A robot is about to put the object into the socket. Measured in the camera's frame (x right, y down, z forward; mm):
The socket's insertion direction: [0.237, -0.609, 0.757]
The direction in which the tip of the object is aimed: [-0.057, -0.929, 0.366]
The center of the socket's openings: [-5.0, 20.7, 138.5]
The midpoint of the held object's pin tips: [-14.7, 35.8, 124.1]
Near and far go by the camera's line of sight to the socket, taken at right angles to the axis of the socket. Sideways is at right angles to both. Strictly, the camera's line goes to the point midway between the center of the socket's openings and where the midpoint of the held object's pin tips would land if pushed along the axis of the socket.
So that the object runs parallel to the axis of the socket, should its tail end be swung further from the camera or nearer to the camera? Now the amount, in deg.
nearer, 26°

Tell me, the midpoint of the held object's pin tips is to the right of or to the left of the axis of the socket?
left

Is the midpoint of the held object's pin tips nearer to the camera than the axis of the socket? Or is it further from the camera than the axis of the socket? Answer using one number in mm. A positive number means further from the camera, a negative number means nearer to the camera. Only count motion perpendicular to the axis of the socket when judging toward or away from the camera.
+3.9

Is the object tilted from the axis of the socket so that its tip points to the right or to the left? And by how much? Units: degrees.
left, 23°
